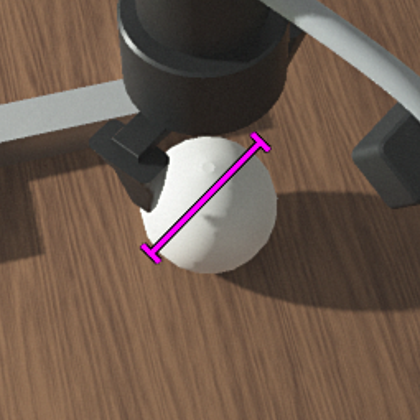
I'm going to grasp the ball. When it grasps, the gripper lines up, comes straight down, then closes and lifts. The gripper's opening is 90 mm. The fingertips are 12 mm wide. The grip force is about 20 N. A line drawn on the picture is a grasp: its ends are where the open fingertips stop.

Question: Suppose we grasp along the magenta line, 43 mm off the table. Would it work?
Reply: Yes.
